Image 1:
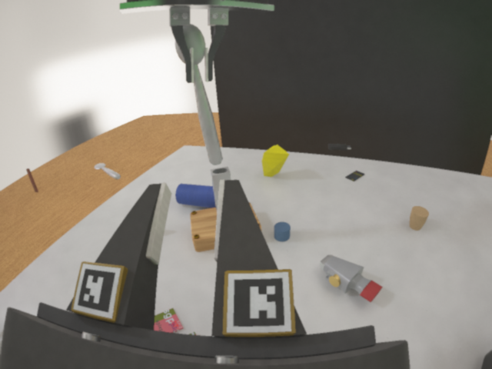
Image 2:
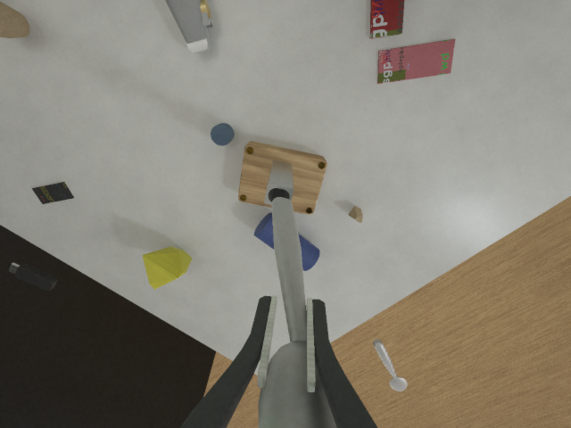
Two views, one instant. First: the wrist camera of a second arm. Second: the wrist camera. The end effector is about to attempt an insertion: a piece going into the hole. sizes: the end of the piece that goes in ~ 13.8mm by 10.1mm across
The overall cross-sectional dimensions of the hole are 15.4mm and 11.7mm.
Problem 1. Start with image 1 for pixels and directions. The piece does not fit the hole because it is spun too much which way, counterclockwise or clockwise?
clockwise
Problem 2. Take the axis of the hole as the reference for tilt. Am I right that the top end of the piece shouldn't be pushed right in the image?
No
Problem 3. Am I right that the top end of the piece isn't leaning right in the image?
Yes
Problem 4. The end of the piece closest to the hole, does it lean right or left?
It leans right.
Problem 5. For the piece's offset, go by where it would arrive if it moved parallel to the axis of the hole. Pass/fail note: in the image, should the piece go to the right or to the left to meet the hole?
To the right
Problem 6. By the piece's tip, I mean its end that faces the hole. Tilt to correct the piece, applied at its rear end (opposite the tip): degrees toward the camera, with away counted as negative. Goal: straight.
4°
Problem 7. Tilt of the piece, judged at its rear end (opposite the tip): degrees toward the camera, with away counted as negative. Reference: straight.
-4°
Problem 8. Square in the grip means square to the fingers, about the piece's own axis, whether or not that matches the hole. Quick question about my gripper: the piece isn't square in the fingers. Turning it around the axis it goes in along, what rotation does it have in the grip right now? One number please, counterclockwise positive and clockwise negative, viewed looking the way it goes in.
-20°
